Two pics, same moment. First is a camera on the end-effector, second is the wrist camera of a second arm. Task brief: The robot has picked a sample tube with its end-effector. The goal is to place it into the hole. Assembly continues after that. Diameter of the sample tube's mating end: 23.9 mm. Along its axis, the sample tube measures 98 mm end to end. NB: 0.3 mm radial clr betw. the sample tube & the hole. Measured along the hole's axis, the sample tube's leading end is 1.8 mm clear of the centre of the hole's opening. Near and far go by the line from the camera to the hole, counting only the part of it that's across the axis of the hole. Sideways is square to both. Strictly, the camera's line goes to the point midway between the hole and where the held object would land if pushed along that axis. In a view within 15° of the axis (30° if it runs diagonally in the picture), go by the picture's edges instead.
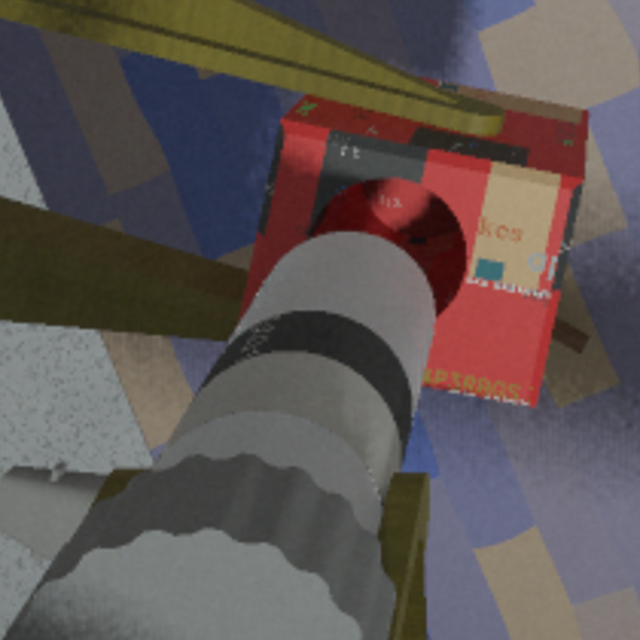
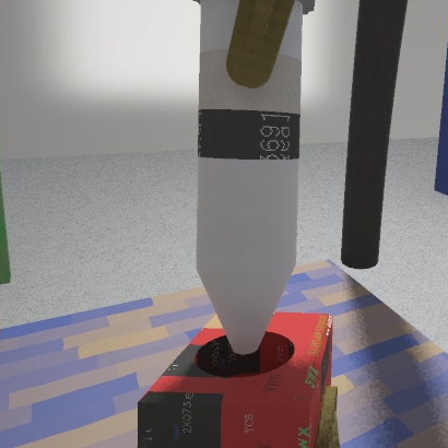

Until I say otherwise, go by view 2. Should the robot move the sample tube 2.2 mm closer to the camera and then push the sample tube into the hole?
No. That move goes the wrong way. Tilt the sample tube's tail end 2° closer to the camera, pivoting on its tip. Move the sample tube 2.2 mm farther from the camera. Then slide it straight in.
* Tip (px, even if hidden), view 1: (369, 261)
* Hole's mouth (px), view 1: (386, 256)
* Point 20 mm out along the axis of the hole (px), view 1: (361, 308)
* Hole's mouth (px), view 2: (246, 351)
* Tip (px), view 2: (245, 348)
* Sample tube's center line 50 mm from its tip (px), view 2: (250, 150)
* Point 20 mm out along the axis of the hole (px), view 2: (247, 275)
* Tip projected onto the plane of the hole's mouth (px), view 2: (245, 356)
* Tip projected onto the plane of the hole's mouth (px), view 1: (371, 257)
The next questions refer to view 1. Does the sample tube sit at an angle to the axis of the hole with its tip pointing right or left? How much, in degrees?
Left, 2°
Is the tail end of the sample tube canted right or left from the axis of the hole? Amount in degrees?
Right, 2°
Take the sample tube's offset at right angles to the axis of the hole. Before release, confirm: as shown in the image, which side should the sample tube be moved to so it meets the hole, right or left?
Right
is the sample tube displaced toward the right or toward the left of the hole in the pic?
toward the left
